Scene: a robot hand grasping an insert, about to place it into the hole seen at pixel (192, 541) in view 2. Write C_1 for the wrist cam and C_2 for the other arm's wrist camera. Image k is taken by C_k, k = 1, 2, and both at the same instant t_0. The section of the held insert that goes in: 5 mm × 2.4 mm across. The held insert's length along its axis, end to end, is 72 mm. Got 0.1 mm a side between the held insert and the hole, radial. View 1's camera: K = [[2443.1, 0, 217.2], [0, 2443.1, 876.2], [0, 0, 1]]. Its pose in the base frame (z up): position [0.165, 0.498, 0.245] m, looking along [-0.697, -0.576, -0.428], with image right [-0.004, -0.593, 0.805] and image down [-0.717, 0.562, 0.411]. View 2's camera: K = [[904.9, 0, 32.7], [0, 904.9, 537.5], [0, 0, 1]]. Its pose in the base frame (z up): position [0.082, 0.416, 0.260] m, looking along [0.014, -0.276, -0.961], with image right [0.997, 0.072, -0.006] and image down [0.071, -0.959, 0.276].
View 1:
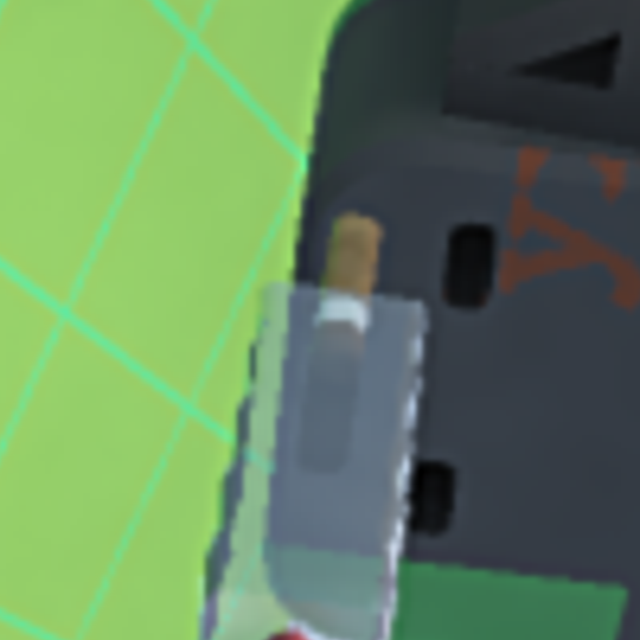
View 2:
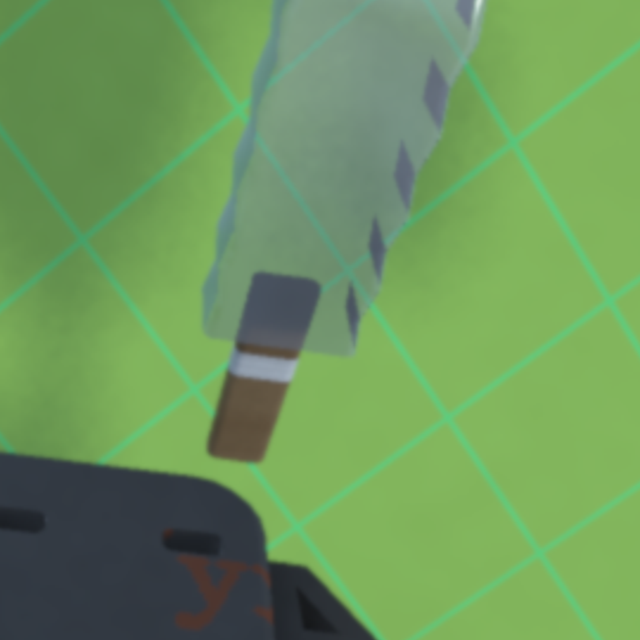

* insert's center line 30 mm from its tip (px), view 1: (298, 604)
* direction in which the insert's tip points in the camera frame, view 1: [0.12, -0.68, 0.72]

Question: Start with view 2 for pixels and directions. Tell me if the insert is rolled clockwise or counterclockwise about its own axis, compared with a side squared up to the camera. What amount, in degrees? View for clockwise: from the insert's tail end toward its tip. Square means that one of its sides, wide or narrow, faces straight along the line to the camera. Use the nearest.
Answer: counterclockwise, 12°
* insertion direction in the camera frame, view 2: [-0.06, 0.68, 0.73]
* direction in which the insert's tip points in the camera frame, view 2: [-0.08, 0.70, 0.71]

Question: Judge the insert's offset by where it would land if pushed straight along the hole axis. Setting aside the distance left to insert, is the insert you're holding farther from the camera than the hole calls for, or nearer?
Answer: Farther

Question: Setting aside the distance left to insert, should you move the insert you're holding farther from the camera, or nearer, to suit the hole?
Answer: Nearer
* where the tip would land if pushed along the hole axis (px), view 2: (222, 494)
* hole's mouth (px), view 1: (469, 266)
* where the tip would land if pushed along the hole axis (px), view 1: (358, 208)
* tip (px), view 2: (234, 452)
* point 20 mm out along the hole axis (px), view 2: (246, 344)

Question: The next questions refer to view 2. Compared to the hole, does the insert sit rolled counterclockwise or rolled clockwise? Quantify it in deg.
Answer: 0°
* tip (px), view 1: (352, 257)
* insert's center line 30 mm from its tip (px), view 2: (349, 83)
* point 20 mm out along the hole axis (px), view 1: (458, 481)

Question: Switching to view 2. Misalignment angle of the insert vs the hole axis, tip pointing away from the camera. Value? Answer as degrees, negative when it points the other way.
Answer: -1

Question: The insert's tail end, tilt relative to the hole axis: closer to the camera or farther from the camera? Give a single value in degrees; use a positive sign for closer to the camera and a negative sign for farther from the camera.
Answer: -1

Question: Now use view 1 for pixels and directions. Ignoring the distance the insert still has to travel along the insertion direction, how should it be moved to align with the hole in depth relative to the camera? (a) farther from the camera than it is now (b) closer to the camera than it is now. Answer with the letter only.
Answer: a

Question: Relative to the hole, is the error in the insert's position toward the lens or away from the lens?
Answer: Toward the lens
